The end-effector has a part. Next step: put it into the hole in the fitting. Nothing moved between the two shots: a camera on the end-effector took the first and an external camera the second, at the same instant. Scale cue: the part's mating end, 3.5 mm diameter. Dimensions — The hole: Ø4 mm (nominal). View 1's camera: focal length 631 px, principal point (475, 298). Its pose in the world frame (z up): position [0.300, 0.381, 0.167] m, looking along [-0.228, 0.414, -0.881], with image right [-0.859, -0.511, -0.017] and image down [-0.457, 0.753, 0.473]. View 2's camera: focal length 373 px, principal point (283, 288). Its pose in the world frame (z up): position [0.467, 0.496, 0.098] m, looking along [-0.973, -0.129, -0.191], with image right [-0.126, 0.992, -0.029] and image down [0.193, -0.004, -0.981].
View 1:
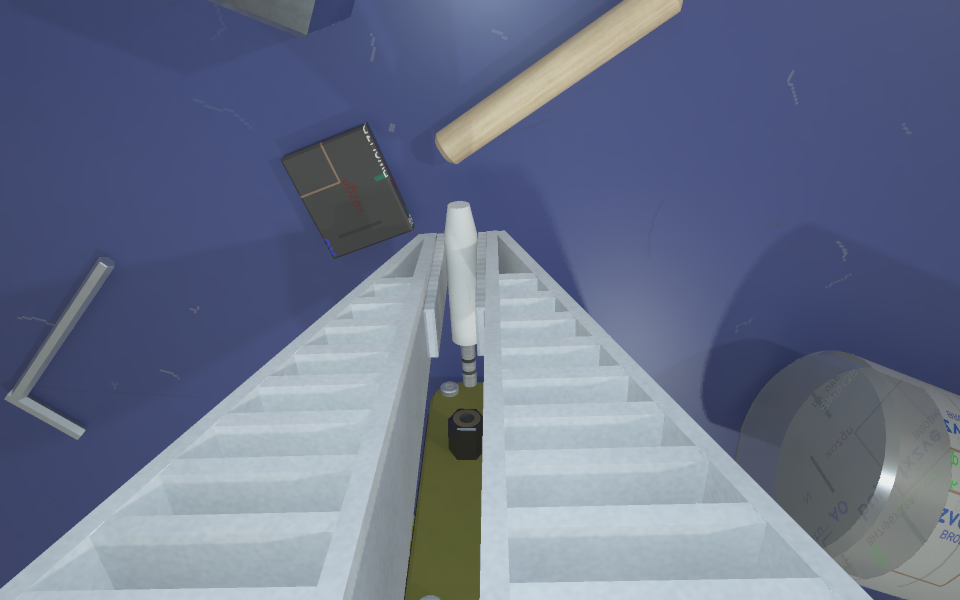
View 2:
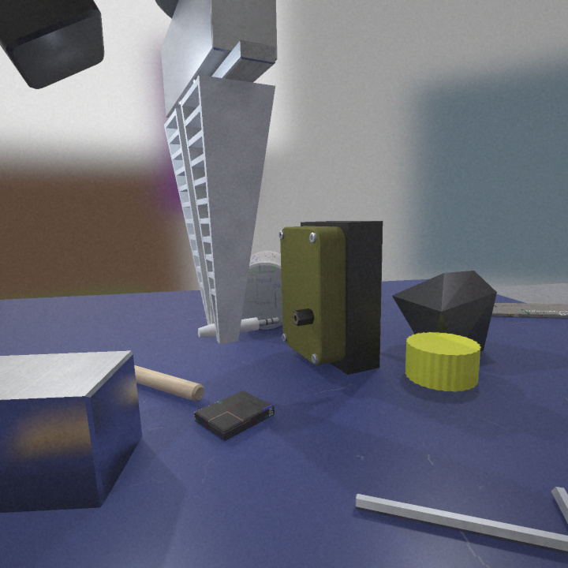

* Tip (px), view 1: (470, 384)
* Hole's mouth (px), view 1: (466, 418)
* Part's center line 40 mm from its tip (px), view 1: (460, 238)
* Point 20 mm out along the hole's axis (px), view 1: (466, 353)
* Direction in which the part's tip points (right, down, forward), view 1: [0.05, 0.88, 0.48]
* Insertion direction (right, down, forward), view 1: [0.00, 0.88, 0.47]
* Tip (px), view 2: (278, 320)
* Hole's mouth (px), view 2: (295, 318)
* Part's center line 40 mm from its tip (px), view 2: (213, 330)
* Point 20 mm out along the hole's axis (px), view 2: (264, 322)
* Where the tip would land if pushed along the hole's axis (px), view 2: (294, 317)
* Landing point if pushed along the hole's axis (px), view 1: (470, 418)
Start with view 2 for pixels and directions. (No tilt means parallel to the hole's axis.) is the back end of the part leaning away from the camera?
no
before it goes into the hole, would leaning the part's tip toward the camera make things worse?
no
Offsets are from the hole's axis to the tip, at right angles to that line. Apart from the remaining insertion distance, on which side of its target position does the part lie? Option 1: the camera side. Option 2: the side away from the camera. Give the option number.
2
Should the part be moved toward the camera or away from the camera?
toward the camera
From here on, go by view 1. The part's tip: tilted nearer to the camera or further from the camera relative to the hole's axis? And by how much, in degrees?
Further, 0.3 degrees
